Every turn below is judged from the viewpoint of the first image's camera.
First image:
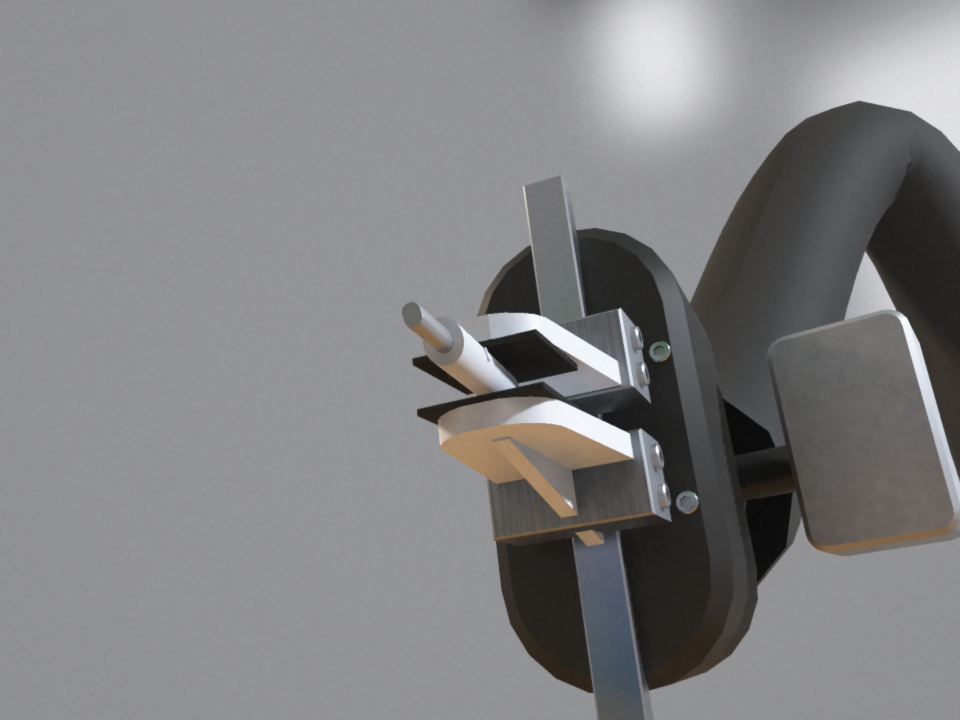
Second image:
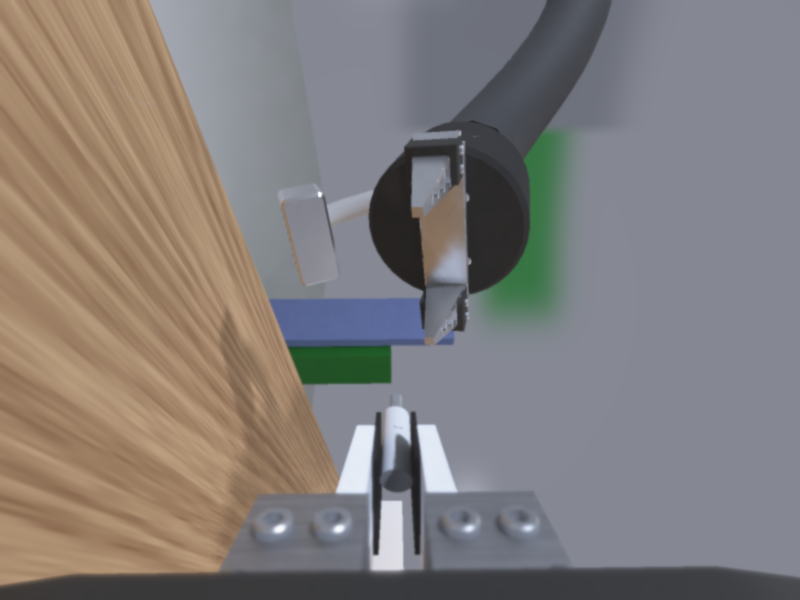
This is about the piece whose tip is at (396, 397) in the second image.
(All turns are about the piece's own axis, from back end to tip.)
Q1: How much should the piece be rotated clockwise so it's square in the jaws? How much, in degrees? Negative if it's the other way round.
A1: +13

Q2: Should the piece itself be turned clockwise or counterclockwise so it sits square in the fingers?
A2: Clockwise
